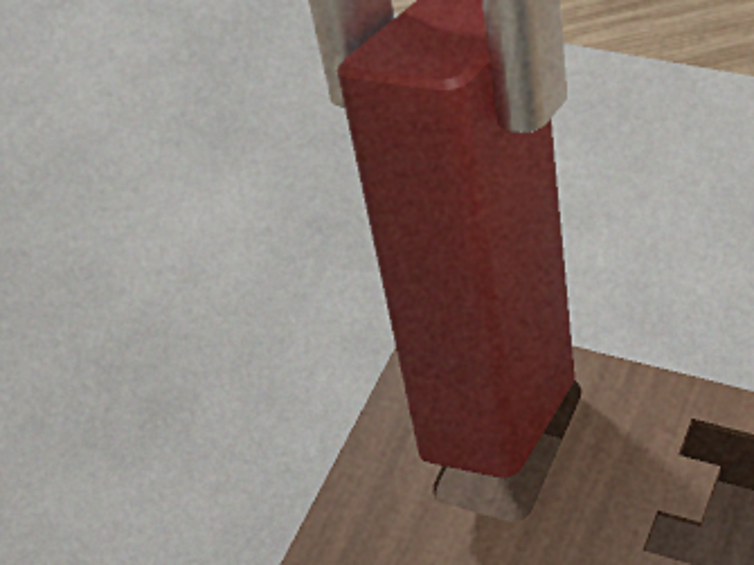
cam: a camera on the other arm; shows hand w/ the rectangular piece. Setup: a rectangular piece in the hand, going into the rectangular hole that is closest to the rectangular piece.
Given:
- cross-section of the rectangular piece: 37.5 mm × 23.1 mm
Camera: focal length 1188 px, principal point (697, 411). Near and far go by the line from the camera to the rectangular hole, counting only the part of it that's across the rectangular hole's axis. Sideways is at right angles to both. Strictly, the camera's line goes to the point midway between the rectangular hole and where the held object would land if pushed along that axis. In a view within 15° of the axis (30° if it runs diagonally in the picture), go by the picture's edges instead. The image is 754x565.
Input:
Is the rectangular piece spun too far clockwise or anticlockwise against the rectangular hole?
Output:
anticlockwise
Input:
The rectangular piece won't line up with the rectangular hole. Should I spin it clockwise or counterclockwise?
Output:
Spin it 2° clockwise.
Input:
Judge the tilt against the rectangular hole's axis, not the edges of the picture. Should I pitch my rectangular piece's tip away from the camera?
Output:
Yes.
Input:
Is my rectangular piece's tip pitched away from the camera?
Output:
No.
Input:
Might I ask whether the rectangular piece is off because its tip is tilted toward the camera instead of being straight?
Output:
Yes
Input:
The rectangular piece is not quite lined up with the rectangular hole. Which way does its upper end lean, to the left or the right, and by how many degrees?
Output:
To the right, 10°
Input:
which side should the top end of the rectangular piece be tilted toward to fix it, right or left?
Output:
left
